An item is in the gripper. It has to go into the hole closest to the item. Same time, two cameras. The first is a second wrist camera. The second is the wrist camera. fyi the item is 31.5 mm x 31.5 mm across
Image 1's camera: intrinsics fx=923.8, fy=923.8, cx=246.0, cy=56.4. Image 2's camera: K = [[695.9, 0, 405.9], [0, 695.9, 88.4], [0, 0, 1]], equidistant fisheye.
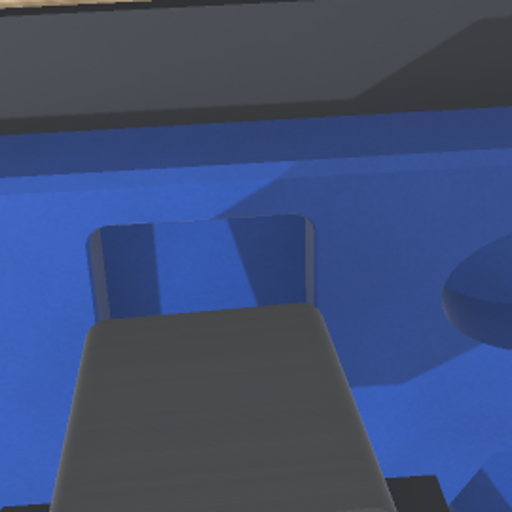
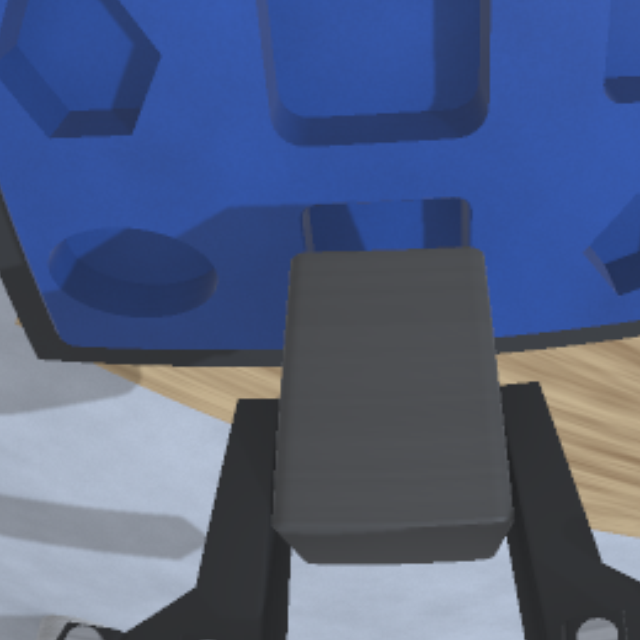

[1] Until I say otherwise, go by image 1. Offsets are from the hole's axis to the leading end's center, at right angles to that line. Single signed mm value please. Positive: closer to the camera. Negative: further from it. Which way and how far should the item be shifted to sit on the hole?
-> 5.5
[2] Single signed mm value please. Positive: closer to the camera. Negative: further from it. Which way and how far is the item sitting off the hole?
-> -5.5
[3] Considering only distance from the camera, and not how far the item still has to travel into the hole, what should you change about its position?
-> Move it closer to the camera
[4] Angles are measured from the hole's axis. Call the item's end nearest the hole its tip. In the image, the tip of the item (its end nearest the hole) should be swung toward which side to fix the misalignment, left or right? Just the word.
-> right
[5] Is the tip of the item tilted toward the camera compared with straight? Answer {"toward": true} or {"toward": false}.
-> {"toward": false}
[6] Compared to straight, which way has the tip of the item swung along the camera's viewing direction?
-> Away from the camera
